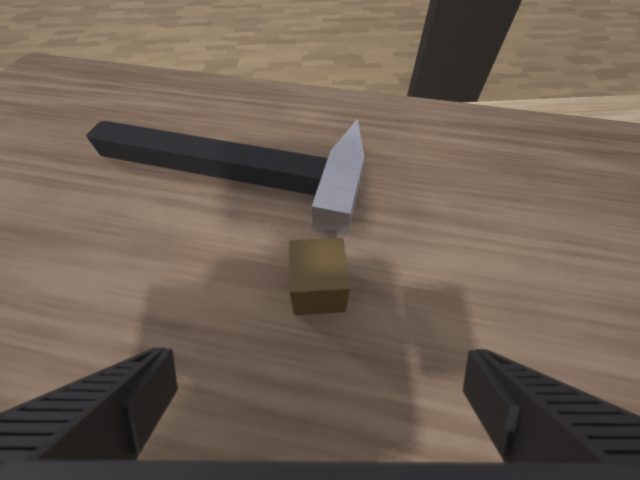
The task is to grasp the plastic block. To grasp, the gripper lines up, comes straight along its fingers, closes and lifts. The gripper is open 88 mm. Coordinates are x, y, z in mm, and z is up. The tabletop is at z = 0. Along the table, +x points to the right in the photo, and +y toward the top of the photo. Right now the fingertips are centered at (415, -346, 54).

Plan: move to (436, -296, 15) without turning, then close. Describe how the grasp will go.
It's held firmly, and lifts cleanly.

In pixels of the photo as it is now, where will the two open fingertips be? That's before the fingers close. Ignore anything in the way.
(272, 278) and (449, 279)

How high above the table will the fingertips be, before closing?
15 mm
